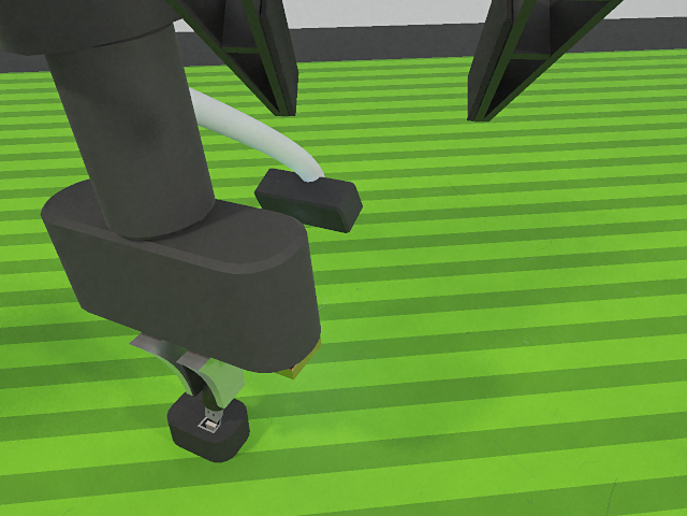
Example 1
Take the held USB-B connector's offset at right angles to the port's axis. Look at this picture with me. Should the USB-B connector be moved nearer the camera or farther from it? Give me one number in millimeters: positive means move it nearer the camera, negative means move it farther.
+2.9 mm
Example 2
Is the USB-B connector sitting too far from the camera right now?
Yes
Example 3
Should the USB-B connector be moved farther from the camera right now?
No
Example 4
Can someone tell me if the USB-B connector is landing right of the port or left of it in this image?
It's landing right of it.
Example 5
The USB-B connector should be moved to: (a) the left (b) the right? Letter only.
a
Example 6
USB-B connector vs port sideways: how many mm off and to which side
2.8 mm, right
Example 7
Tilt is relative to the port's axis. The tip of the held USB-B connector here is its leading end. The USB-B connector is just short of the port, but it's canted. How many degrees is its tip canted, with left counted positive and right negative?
+8.1°
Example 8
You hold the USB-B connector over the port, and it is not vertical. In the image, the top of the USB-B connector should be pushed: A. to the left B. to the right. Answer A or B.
A
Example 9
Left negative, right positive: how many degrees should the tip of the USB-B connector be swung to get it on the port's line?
8.1°
